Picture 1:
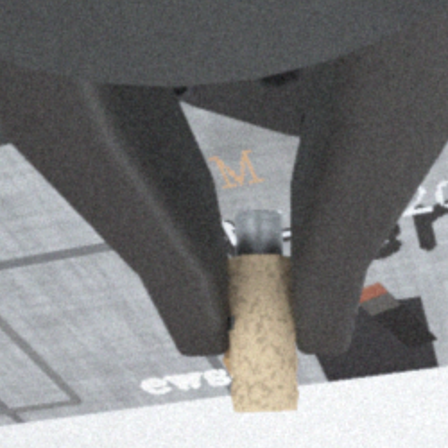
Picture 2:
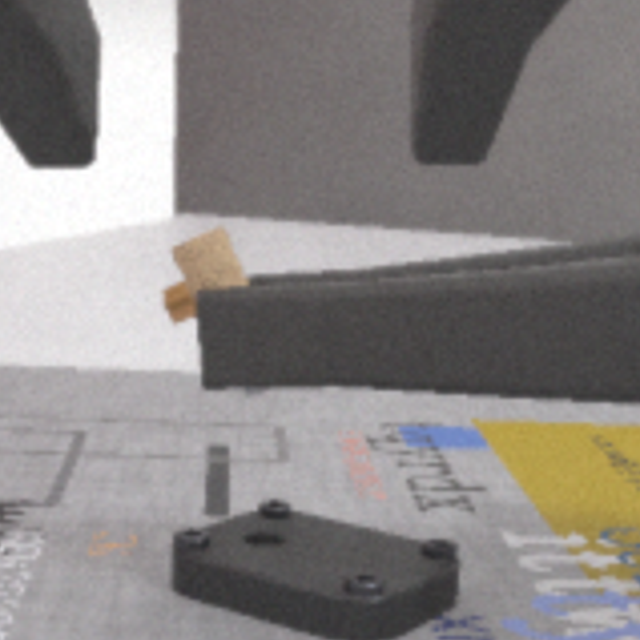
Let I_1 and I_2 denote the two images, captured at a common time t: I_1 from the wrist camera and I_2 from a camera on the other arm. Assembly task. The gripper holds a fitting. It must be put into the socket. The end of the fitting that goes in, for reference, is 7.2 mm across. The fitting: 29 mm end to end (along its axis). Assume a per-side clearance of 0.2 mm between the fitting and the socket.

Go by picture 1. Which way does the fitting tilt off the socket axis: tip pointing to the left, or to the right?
left

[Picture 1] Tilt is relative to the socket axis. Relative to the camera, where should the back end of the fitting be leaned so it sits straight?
Toward the camera

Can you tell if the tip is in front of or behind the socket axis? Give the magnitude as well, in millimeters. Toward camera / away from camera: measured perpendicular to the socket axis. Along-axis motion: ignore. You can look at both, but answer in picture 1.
1.9 mm behind
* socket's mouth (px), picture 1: (275, 68)
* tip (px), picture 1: (258, 215)
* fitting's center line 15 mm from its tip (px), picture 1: (262, 316)
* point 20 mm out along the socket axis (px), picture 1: (274, 169)
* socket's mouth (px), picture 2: (264, 539)
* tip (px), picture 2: (264, 389)
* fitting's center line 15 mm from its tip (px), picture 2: (229, 312)
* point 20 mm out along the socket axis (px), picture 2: (268, 431)
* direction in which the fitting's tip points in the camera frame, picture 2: [0.40, 0.90, 0.17]
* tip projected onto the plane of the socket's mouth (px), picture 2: (258, 534)
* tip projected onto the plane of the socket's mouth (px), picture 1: (260, 77)

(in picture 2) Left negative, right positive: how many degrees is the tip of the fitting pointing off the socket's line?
26.2°
